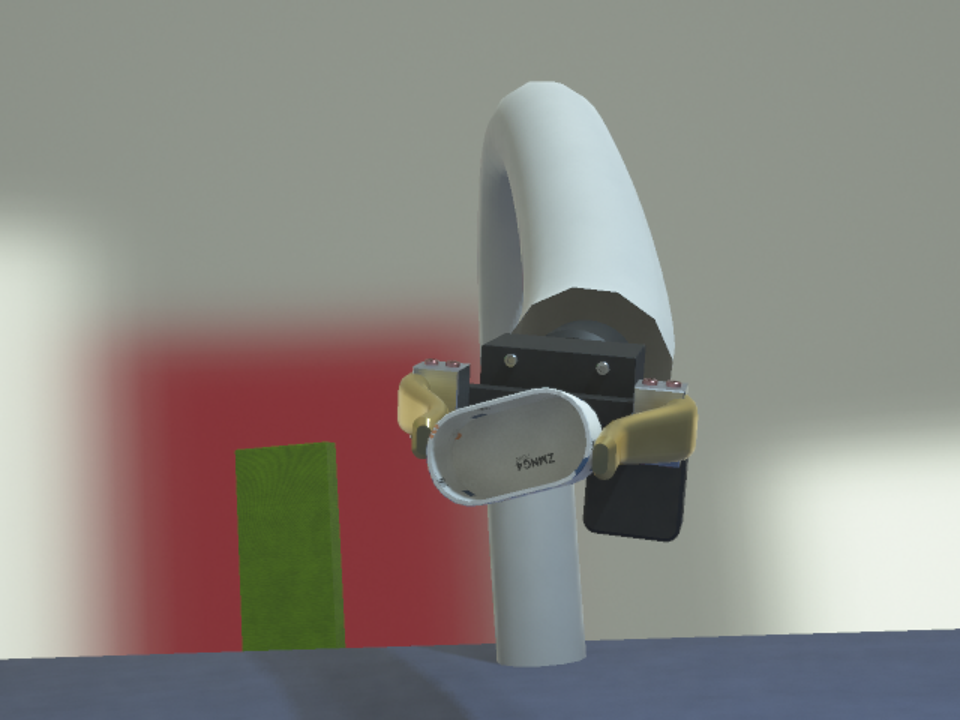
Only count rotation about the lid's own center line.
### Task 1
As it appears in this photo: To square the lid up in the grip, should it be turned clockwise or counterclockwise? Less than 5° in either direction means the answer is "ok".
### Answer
clockwise
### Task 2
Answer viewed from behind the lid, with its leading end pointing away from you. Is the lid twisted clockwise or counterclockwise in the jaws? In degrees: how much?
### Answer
clockwise, 20°
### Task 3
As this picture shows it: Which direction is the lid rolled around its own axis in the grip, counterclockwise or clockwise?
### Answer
counterclockwise
